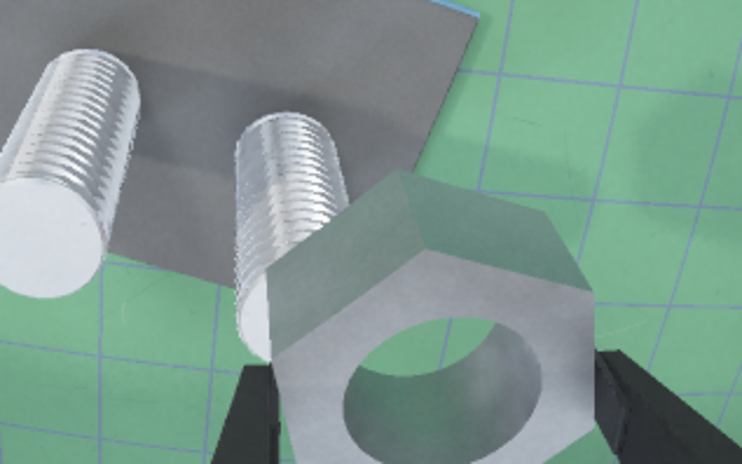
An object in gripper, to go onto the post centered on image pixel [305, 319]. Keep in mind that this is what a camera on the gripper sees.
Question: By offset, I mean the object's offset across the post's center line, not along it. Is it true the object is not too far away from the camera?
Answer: Yes
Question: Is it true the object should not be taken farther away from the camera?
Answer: No
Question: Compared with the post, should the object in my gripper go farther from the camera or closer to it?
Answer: It should go farther from the camera.
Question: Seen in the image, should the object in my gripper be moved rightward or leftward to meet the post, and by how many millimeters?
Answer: Leftward, 16.9 mm
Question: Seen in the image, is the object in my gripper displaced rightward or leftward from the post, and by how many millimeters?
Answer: Rightward, 16.9 mm
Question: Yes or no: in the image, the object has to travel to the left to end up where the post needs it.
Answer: Yes
